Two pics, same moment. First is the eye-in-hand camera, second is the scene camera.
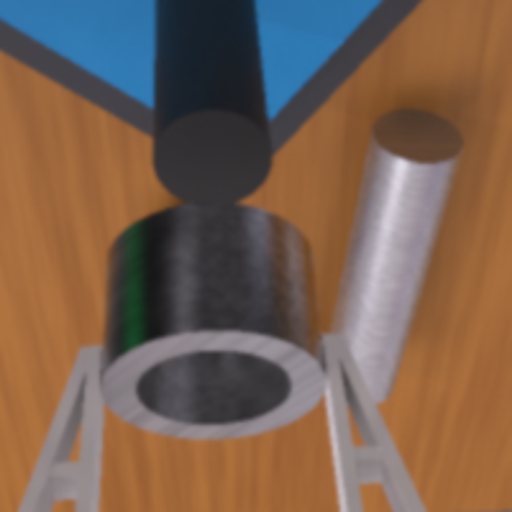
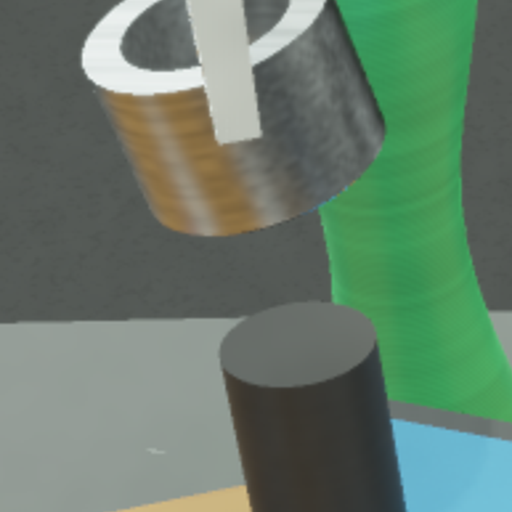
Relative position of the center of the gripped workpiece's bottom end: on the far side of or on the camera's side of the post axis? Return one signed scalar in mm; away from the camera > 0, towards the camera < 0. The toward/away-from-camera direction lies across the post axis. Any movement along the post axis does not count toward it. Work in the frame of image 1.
-0.5

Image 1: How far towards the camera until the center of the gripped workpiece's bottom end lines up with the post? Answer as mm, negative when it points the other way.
-0.5

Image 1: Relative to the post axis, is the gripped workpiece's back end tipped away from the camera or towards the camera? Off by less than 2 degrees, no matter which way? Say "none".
away

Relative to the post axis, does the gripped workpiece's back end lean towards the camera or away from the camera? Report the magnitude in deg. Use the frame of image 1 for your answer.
away, 11.4 degrees

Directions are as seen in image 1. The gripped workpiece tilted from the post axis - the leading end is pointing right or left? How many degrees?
right, 0.5 degrees

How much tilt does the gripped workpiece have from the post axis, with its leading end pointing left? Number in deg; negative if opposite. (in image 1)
-0.5

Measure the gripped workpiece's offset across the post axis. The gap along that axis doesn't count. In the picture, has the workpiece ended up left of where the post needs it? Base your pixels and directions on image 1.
Yes

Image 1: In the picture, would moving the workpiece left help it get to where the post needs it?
No

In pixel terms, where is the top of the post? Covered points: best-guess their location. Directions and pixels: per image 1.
(212, 160)

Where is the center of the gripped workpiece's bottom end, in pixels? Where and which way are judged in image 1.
(210, 265)

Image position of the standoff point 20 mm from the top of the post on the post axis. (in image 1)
(217, 255)

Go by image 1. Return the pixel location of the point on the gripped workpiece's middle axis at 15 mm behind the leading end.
(213, 367)

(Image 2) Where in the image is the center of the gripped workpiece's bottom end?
(267, 163)

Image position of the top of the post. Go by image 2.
(297, 343)

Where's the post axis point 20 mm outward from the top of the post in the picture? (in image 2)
(268, 188)

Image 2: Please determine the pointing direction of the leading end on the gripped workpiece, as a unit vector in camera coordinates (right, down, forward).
[0.21, 0.74, 0.64]

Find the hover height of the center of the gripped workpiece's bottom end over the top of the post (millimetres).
22.4 mm

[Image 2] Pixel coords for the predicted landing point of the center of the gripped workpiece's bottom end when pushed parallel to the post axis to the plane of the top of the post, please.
(300, 338)

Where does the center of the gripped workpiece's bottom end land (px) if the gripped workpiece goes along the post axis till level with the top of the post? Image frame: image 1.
(206, 158)

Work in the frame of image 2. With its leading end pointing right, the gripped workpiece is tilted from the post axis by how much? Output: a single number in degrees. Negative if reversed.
11.4

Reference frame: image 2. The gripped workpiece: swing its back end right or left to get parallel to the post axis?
right

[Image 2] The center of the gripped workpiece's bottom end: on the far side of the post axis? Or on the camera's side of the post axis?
far side
